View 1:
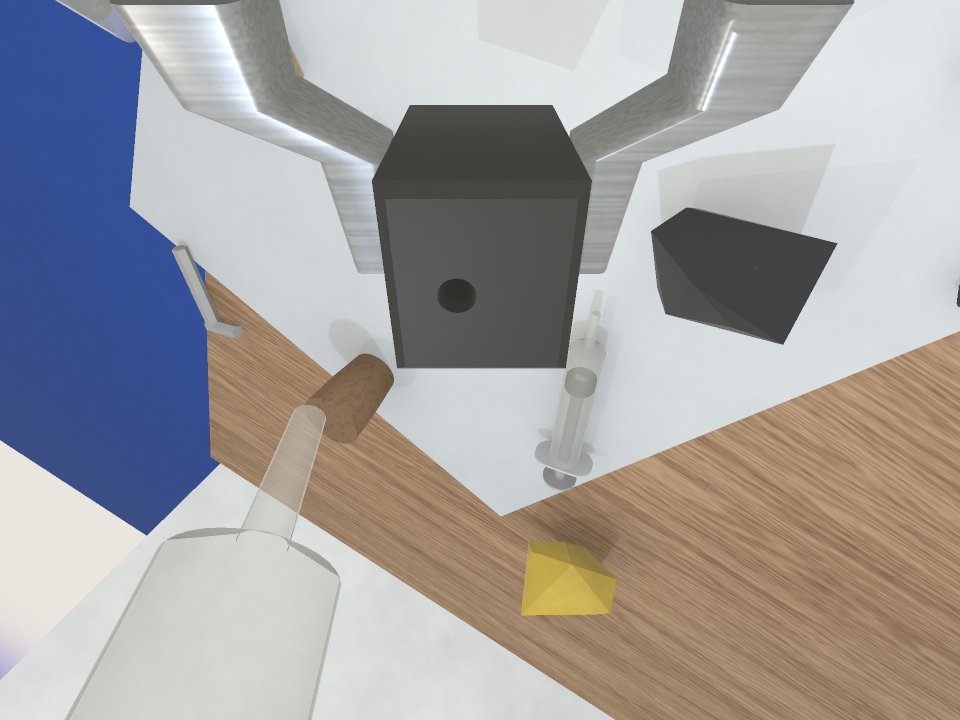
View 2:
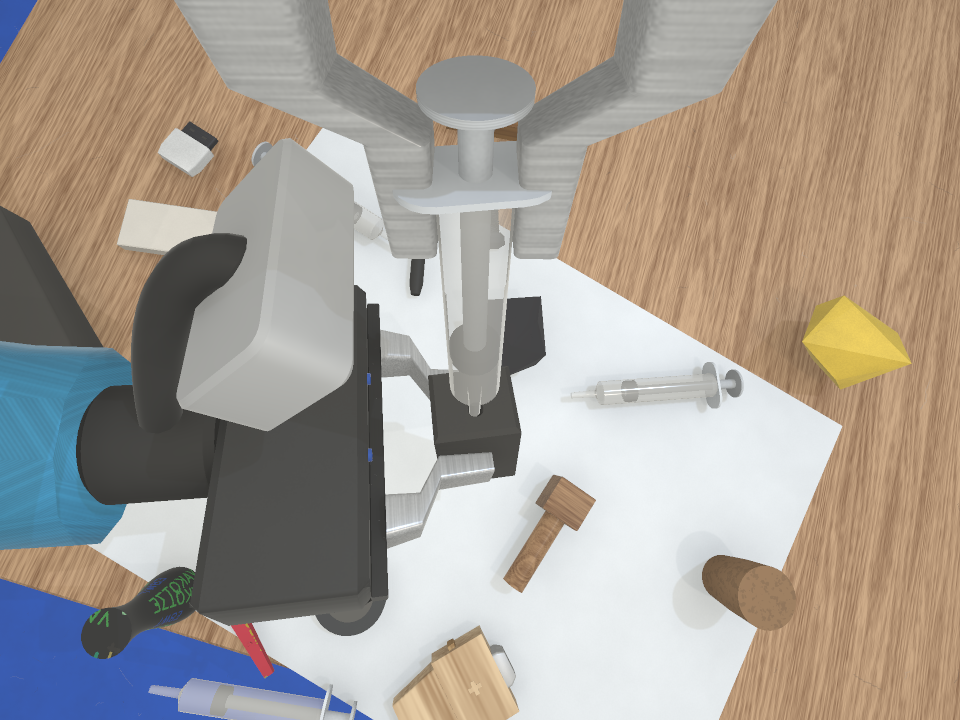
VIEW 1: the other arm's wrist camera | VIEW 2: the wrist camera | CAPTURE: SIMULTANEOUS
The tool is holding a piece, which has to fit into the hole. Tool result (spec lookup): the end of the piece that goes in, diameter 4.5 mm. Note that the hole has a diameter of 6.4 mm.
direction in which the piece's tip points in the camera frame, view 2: [-0.01, 0.54, 0.84]
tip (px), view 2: (474,411)
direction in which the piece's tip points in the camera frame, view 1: [0.00, -0.64, 0.77]
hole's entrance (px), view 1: (456,296)
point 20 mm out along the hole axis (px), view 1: (451,376)
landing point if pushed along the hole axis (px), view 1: (359,285)
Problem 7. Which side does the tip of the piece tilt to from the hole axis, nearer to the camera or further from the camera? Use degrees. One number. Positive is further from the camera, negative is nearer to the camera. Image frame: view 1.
-1
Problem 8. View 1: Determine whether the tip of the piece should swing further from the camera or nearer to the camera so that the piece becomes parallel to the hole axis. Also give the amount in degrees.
further, 1°
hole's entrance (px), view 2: (475,409)
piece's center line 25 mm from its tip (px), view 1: (219,661)
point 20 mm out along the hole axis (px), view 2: (474,384)
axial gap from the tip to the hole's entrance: 29.1 mm
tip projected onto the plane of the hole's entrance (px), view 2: (475,445)
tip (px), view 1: (309,416)
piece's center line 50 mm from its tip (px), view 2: (474,320)
